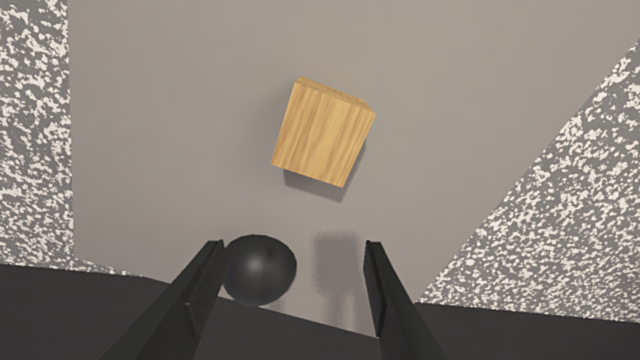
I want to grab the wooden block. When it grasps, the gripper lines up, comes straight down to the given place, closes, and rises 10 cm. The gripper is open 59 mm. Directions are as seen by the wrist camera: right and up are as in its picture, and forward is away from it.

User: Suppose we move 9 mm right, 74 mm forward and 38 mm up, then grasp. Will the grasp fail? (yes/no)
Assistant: yes
